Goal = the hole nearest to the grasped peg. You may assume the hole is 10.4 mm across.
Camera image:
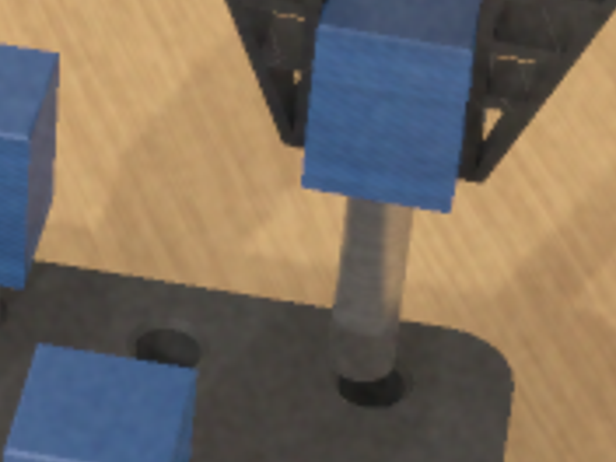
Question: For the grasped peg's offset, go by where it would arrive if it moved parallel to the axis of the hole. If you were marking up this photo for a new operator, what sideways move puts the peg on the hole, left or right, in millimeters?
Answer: Right, 2.1 mm

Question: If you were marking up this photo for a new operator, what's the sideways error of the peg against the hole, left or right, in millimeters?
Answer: Left, 2.1 mm

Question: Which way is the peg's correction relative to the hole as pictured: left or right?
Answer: Right
